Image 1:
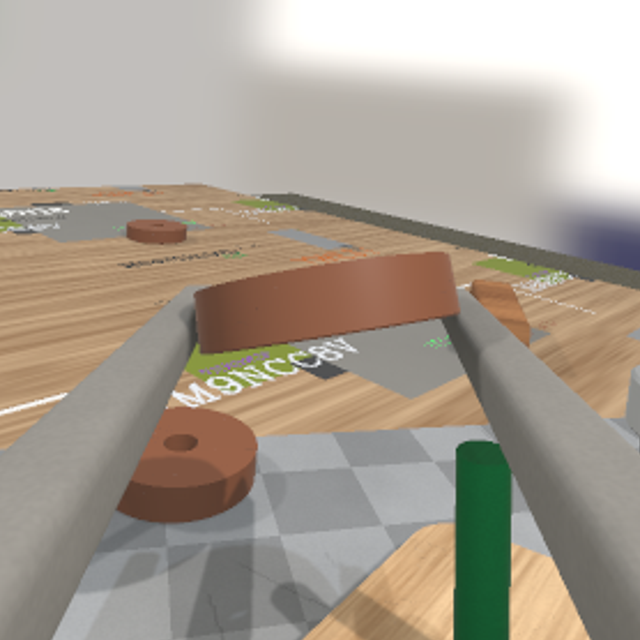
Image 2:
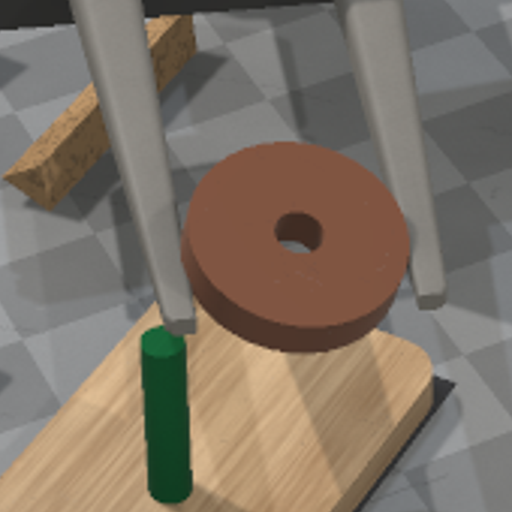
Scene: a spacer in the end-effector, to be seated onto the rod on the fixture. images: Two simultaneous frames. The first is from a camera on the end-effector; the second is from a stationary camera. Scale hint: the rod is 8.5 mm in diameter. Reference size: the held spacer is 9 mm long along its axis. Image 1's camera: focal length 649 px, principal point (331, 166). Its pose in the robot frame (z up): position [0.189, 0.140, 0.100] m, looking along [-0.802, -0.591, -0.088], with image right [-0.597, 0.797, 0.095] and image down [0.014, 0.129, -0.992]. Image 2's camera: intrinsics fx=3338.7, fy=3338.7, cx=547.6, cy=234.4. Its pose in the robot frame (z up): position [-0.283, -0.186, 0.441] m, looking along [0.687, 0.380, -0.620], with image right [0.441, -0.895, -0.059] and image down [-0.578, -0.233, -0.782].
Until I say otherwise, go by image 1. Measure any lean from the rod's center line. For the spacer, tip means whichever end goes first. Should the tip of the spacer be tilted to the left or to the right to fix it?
The tip should be tilted to the left.
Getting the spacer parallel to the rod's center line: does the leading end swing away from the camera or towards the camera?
away
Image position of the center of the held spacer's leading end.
(331, 334)
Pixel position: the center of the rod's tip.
(483, 452)
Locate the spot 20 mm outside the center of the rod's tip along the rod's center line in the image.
(485, 323)
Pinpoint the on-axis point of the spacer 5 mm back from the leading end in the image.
(326, 301)
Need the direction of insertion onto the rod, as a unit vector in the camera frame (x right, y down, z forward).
[-0.01, 1.00, 0.02]
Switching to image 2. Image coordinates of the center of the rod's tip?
(162, 341)
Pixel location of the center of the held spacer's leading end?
(290, 261)
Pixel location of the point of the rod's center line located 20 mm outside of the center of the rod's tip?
(158, 259)
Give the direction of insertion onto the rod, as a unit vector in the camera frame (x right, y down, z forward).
[-0.04, 0.75, 0.66]
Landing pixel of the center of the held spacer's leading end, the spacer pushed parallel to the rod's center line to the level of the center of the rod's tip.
(291, 332)
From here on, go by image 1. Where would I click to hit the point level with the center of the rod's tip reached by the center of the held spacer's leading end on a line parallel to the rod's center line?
(330, 447)
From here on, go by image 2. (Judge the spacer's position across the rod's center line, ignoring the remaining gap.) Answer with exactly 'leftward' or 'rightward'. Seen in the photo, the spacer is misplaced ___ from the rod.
rightward
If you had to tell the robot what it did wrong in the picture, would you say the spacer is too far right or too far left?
I'd say it's too far right.
